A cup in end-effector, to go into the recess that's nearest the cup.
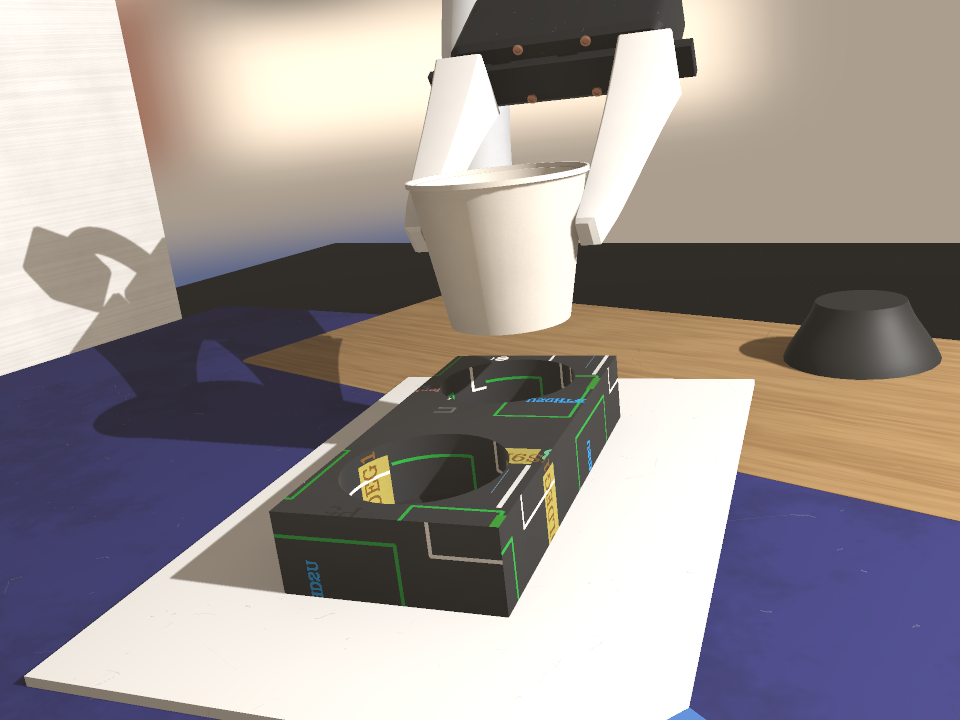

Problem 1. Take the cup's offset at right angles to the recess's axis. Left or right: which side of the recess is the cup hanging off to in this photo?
right

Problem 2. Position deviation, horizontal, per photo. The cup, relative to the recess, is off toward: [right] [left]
Right

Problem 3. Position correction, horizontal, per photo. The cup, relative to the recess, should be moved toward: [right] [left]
Left

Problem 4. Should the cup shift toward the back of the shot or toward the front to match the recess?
Toward the front

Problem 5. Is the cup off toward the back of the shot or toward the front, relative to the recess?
Toward the back
